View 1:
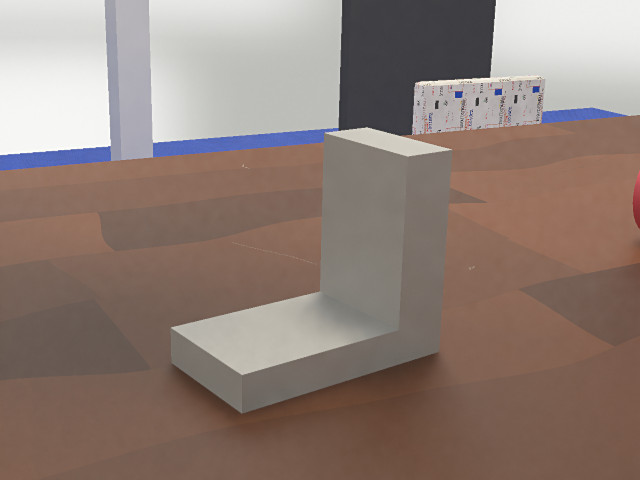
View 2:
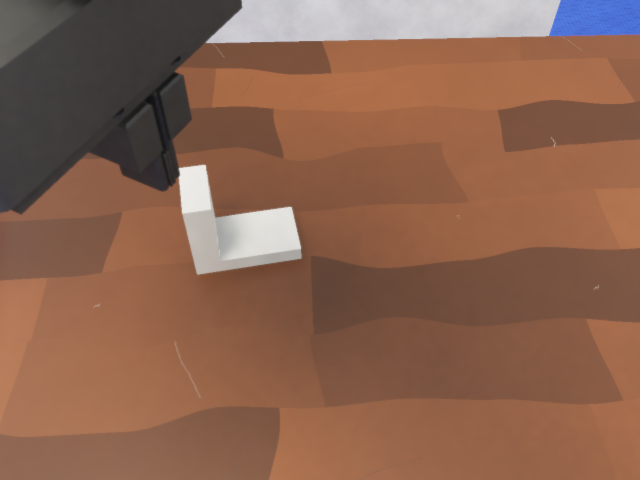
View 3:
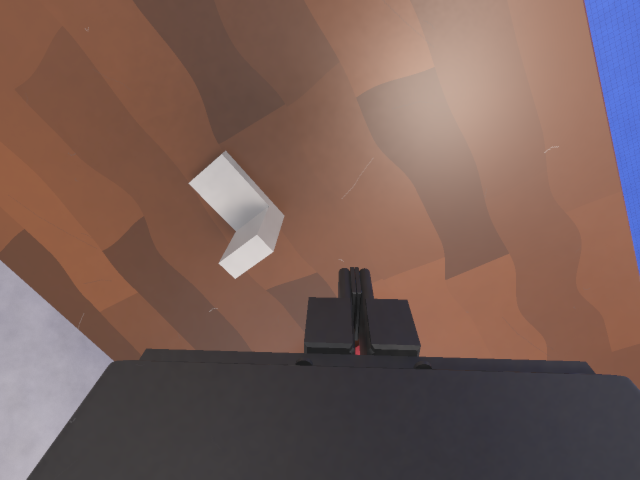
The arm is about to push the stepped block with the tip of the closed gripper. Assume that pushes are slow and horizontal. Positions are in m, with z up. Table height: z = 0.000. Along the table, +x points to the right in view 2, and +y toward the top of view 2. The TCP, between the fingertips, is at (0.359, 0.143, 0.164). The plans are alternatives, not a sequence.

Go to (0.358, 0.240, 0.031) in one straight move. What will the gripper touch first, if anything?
The stepped block

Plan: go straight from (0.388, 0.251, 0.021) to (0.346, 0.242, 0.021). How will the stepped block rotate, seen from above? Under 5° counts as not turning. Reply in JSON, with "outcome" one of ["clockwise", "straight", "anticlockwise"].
{"outcome": "anticlockwise"}

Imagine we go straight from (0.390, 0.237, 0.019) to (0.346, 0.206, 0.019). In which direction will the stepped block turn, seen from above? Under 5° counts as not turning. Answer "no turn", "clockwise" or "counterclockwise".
clockwise

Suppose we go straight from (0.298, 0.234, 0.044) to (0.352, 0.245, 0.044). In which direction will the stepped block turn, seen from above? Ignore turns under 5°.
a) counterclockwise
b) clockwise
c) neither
b

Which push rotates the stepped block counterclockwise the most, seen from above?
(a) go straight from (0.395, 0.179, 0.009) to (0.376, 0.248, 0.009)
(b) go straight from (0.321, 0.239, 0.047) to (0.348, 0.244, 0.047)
(a)
